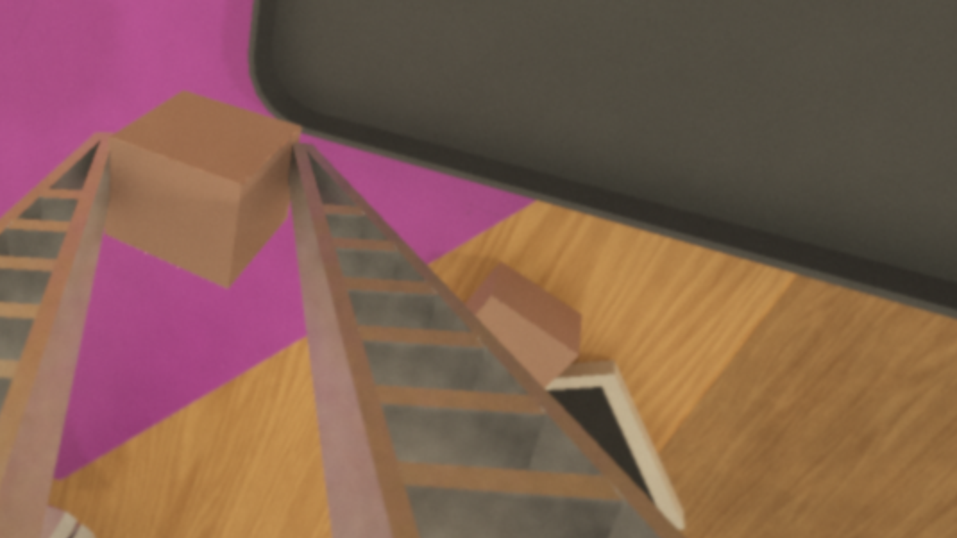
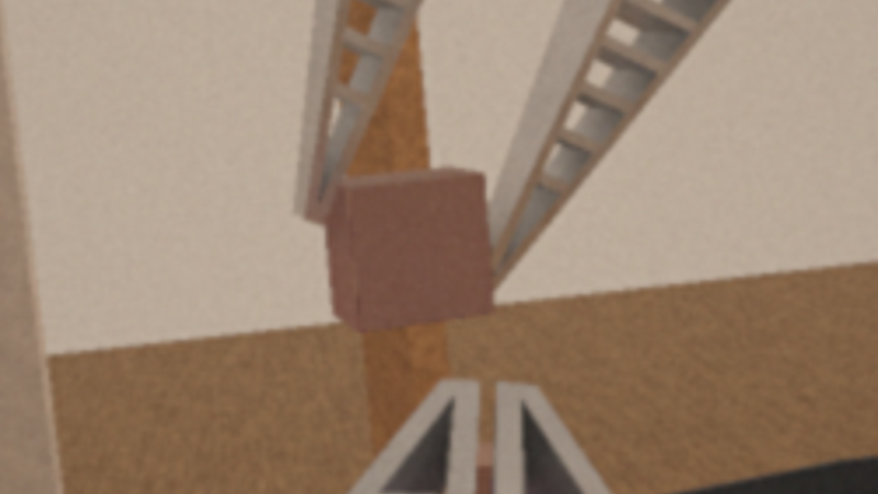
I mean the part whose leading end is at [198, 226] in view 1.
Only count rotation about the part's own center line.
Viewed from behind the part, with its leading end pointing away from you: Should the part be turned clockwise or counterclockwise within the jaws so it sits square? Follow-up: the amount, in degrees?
counterclockwise, 28°

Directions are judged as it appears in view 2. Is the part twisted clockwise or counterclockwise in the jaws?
counterclockwise

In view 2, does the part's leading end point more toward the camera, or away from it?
toward

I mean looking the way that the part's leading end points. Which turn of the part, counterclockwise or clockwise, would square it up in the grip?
counterclockwise

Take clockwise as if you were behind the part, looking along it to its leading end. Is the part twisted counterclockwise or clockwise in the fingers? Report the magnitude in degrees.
clockwise, 28°
